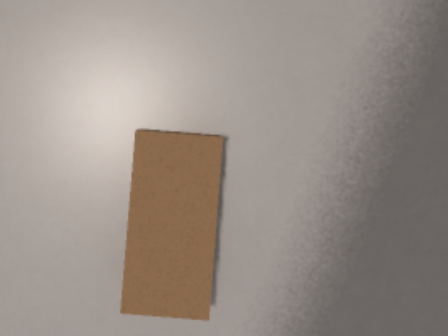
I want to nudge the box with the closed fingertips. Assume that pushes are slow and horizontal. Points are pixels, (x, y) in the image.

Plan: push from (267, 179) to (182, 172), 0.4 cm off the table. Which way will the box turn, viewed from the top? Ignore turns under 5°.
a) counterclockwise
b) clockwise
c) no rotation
a

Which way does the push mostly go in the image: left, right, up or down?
left
